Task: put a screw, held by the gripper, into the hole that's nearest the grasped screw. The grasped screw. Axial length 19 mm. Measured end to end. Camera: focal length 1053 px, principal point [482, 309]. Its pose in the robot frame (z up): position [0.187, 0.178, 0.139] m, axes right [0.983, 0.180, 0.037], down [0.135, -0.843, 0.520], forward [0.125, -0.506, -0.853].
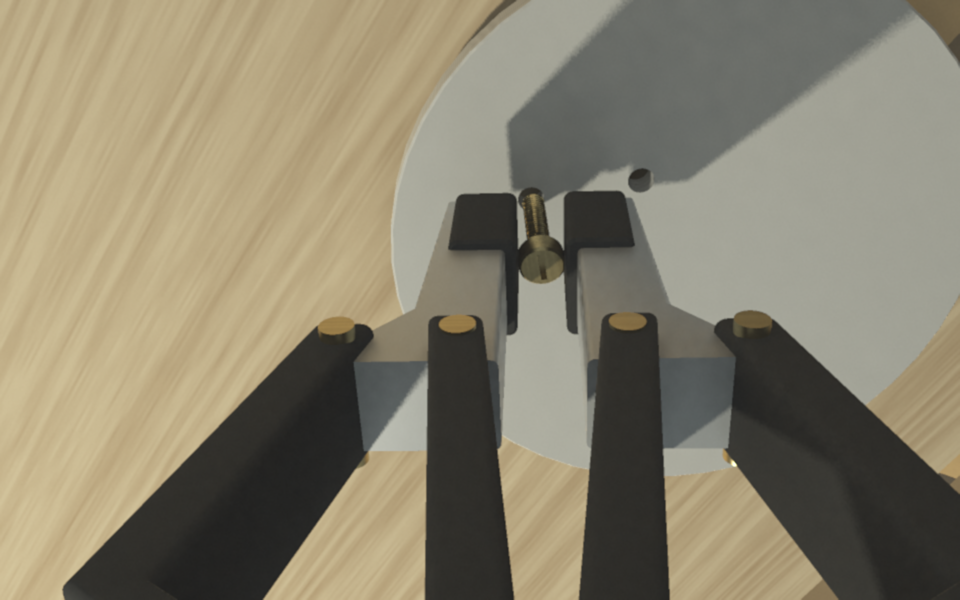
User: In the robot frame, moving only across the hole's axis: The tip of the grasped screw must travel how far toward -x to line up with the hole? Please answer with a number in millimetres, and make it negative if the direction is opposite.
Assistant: 0.3
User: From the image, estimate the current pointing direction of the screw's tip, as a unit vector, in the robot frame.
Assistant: [-0.03, 0.13, -0.99]
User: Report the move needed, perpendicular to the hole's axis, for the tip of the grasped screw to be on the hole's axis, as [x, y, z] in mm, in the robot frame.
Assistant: [-0.3, -0.1, 0.0]
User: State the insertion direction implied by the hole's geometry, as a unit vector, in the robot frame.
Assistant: [0.00, 0.00, -1.00]
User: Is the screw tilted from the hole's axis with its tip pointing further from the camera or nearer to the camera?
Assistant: nearer
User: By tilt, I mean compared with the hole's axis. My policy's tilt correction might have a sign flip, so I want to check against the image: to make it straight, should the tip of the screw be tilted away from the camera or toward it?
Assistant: The tip should be tilted away from the camera.
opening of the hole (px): [531, 199]
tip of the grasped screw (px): [533, 202]
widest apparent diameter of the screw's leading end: 23 px
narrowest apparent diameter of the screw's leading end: 19 px
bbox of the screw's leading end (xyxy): [522, 193, 544, 212]
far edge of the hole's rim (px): [533, 211]
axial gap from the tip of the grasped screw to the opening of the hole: 1.5 mm
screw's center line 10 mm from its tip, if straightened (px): [538, 228]
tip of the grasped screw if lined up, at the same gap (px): [531, 203]
